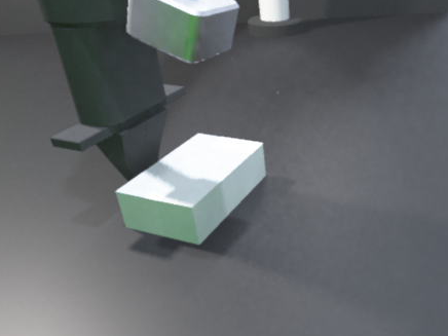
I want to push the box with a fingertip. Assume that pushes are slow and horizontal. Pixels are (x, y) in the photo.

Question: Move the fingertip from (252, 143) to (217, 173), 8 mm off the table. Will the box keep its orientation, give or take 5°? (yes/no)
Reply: yes
